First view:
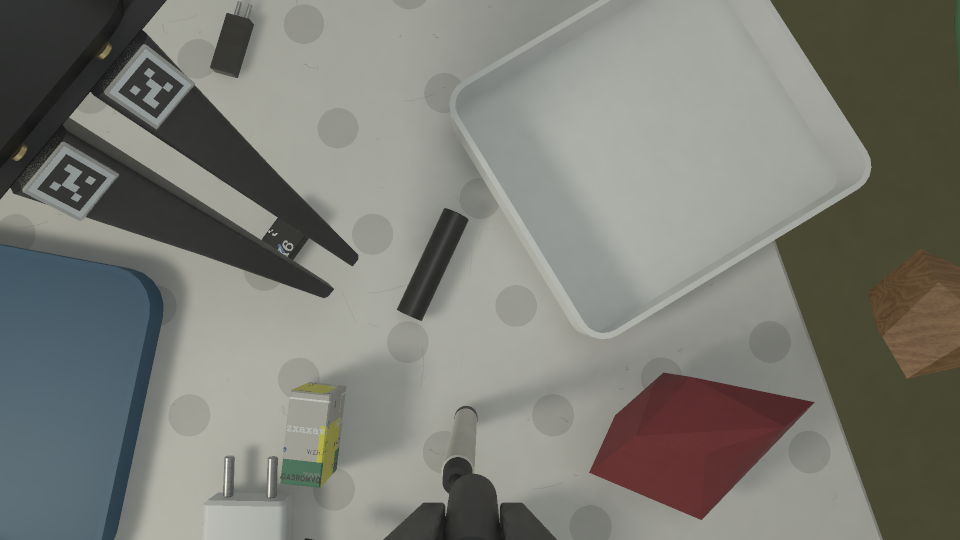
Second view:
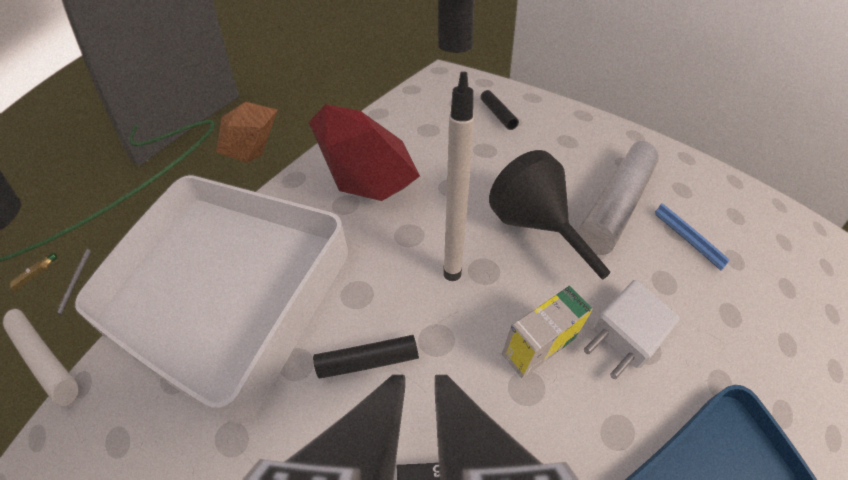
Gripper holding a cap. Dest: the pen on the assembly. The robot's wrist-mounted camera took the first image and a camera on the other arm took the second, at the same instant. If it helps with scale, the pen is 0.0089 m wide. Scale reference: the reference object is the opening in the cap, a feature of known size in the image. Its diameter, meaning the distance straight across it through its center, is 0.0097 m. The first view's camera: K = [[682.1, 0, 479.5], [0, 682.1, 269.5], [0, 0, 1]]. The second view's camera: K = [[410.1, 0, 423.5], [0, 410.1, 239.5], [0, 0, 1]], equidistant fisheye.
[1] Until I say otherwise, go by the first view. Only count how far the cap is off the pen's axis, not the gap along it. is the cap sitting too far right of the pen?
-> yes
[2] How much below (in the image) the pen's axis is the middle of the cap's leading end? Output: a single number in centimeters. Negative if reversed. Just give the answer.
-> 0.00
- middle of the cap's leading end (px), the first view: (472, 497)
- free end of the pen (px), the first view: (455, 488)
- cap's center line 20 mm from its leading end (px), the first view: (472, 521)
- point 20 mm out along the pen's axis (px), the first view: (452, 510)
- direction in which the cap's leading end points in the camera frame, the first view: [0.00, 0.06, 1.00]
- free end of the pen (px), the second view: (463, 72)
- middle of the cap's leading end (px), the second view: (455, 46)
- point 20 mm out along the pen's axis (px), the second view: (465, 22)
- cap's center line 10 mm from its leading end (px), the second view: (455, 21)
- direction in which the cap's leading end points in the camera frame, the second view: [0.02, 0.66, 0.75]
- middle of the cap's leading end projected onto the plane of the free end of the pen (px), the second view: (454, 68)
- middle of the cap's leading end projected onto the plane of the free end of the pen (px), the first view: (473, 488)
